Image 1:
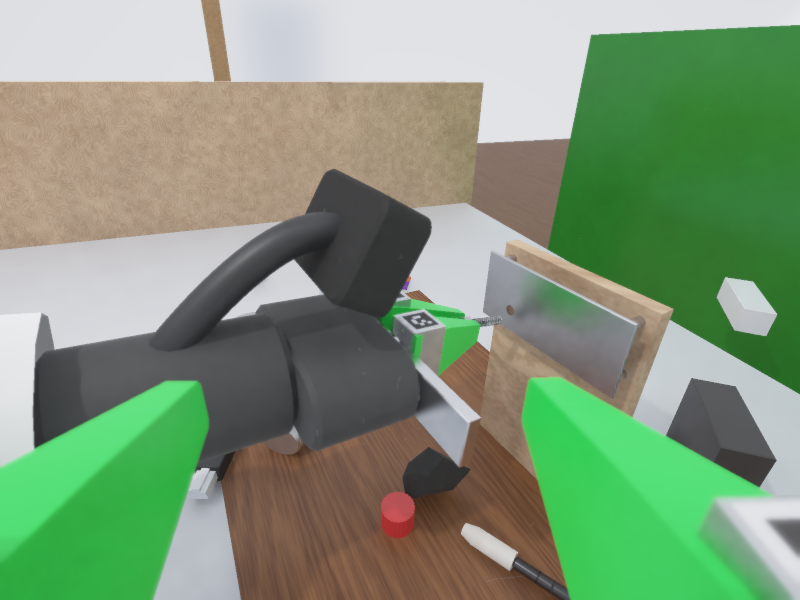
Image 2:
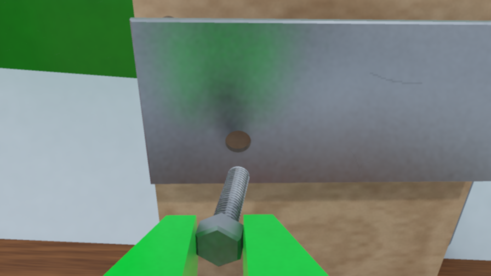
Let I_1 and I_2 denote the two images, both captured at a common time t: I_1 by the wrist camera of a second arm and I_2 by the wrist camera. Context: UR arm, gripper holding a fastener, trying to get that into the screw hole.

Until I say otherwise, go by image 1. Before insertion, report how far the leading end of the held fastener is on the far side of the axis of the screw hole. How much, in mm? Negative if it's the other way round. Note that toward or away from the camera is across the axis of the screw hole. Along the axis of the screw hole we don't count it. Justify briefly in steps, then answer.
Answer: Image 1: tip at (499, 320), screw hole at (510, 310)
Image 2: tip at (238, 175), screw hole at (238, 141)
Let g be the gap along the axis, d the offset away from image 1's camera, and s the offset downward in image 1
s ≈ 3.2 mm
In image 1 it looks 7.2 mm out along the axis: 0.76 g + 0.66 d - 0.01 s = 7.2
In image 2 it looks -0.1 mm across the axis (right is positive): -0.78 d + 0.63 s = -0.1
Solving: g = 7.2 mm, d = 2.7 mm
=> +2.7

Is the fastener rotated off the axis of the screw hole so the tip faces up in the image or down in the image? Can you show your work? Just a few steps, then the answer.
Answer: Tip at (499, 320)
10 mm back along its center line: (484, 322)
If it were straight, that would be at (485, 325)
The difference has a component of 3.4 px up in the image
At about 1.86 px/mm, that's 3.4 / 1.86 = 1.8 mm
Its back end leans asin(1.8 / 10) = 10° that way, so its tip points down in the image
=> Down

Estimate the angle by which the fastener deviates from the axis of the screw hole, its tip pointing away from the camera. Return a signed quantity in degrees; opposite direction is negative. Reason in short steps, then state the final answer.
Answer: If it were straight, the fastener would be seen about 51° from end-on
It's seen about 55° from end-on
Its back end leans 55 - 51 = 4° away from the camera, so its tip points toward the camera
=> -4

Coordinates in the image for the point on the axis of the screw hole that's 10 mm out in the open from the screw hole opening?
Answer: (496, 314)

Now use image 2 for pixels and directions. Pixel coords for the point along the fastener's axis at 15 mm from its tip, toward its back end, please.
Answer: (226, 217)

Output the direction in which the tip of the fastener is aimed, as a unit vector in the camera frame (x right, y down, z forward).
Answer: [0.13, -0.43, 0.89]

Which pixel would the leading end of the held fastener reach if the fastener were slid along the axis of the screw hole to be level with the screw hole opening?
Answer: (238, 157)

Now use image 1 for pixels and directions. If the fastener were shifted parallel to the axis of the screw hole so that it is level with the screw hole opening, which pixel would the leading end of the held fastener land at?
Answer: (508, 316)

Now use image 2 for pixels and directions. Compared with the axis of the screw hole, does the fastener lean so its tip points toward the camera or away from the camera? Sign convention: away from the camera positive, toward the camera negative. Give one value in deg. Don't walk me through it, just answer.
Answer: +6

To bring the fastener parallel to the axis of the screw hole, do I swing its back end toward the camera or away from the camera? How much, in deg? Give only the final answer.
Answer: 6° away

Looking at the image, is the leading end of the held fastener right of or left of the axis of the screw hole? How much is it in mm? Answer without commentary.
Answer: 0.1 mm left
